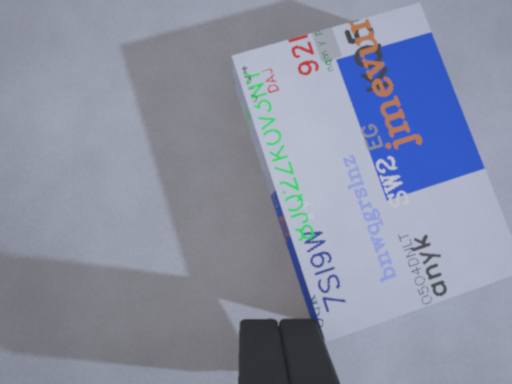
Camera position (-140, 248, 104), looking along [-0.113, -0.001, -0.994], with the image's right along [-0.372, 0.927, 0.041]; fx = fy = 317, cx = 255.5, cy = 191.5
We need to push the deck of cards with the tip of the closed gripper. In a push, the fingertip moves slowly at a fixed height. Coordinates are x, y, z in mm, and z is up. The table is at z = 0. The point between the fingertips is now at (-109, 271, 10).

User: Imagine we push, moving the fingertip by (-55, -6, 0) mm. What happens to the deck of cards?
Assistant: It slides along with almost no turn.
